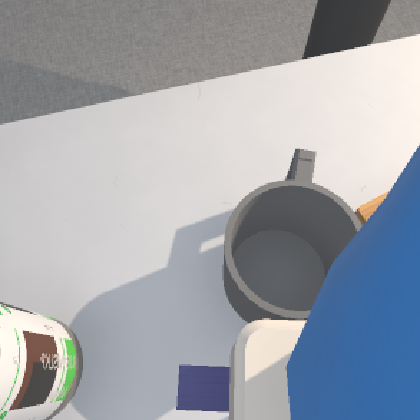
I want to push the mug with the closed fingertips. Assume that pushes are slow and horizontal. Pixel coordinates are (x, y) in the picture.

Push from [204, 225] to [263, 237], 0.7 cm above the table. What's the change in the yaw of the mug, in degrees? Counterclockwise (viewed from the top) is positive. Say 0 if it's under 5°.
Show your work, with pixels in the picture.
In the picture, it goes mostly right.
The center of mass is at [284, 255]. Projected to the push's height, it's at [278, 265].
The push's line passes above the center of mass.
Pushing right, above the center of mass, turns it clockwise.
Answer: -31
